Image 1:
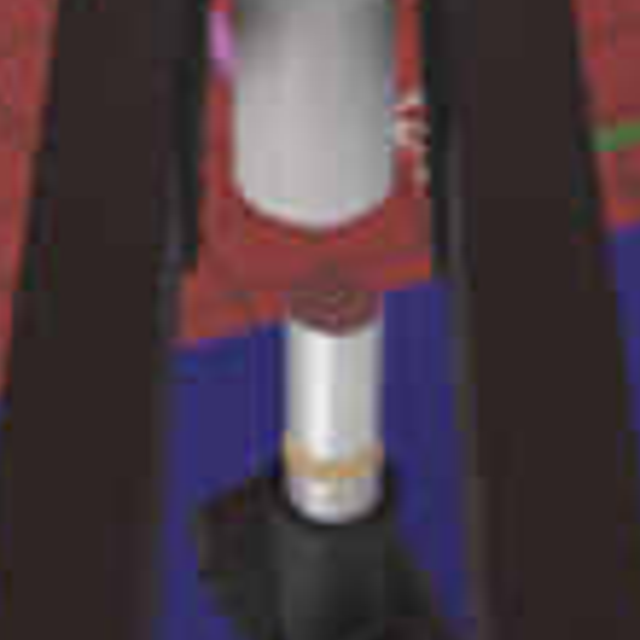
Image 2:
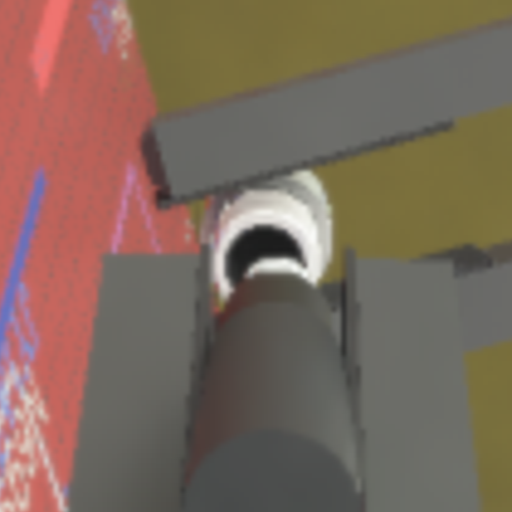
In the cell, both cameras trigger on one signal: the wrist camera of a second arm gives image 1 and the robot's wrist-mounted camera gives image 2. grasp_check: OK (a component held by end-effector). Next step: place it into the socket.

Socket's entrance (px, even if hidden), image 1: (314, 173)
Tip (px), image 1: (334, 302)
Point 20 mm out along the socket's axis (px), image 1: (313, 407)
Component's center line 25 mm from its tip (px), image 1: (332, 576)
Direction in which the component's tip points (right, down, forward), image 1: [-0.04, -0.86, -0.50]
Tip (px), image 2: (276, 293)
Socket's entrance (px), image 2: (264, 265)
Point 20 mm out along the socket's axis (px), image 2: (262, 300)
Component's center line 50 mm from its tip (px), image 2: (274, 413)
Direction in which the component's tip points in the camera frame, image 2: [0.08, -0.06, 1.00]
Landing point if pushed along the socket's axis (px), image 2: (276, 276)
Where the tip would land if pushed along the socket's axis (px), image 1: (334, 182)
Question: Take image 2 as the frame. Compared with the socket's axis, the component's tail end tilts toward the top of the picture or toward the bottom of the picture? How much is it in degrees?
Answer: 0°
